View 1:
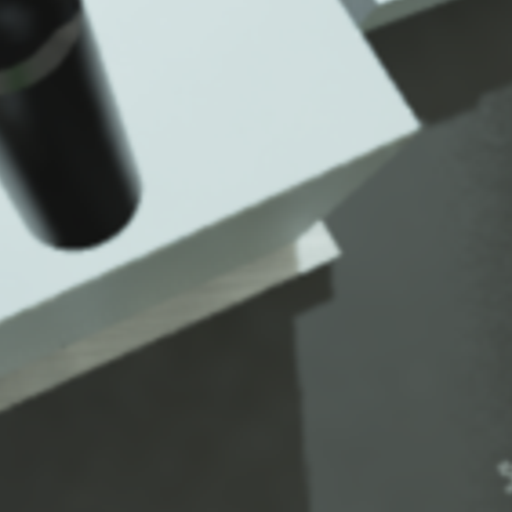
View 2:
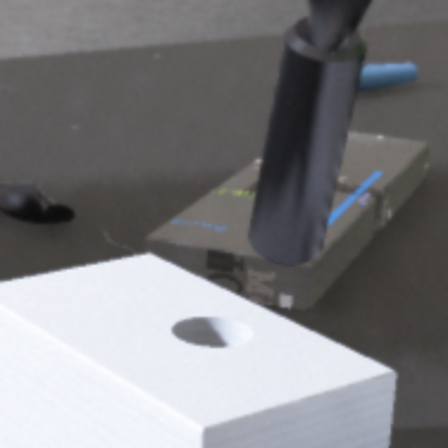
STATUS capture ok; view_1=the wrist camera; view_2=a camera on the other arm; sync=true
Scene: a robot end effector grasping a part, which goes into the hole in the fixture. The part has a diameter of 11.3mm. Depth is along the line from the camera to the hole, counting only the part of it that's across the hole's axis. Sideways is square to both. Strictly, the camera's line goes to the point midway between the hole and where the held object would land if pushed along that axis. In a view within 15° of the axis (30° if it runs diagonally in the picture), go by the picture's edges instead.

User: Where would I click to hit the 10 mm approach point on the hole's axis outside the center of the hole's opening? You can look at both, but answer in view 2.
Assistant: [215, 269]
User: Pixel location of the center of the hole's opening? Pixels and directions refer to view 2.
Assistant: [211, 331]
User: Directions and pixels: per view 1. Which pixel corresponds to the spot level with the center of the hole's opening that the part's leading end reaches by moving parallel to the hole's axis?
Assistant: [51, 247]
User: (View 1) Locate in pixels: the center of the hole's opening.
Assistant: [57, 157]
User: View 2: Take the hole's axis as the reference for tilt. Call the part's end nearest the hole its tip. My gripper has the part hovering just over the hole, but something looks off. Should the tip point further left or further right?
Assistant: Further right.
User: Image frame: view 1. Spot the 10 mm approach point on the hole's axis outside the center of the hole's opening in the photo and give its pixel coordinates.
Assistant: [77, 116]
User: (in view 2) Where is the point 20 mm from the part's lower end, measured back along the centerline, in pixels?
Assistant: [306, 136]
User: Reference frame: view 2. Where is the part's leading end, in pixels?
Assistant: [284, 245]
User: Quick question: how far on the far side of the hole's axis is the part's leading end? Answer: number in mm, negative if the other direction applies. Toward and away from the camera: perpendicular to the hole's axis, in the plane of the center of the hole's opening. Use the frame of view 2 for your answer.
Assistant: 1.9
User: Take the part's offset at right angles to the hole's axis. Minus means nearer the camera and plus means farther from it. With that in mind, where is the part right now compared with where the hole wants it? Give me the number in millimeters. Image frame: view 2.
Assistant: +1.9 mm
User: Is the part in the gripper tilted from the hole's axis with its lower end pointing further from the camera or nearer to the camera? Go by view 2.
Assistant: Further
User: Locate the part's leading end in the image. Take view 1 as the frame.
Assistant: [81, 198]
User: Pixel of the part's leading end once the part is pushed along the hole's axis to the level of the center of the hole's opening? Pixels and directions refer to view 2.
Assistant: [277, 331]
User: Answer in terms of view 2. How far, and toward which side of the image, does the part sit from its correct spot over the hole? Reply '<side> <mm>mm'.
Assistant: right 10.0mm
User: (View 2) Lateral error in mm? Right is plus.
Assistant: 10.0 mm
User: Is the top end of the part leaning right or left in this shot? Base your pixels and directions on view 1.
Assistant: Left.
